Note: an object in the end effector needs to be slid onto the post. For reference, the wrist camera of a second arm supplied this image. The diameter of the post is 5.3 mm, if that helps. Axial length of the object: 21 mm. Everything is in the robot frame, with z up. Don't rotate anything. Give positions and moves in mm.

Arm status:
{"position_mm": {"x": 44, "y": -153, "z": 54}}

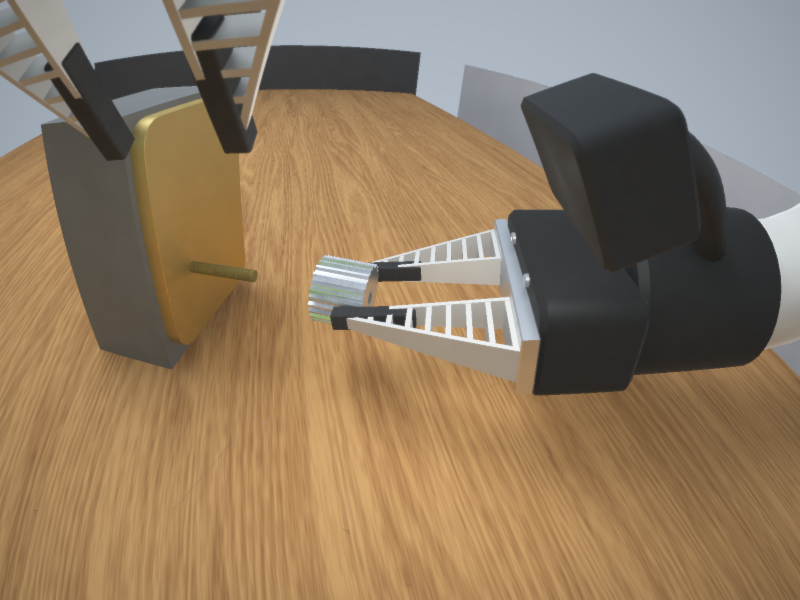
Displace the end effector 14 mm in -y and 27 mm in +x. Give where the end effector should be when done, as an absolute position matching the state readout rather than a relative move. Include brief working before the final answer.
Now at {"x": 44, "y": -153, "z": 54}
Move by {"x": 27, "y": -14, "z": 0}
x: 44 + 27 = 71
y: -153 - 14 = -167
z: 54 + 0 = 54
Final answer: {"x": 71, "y": -167, "z": 54}
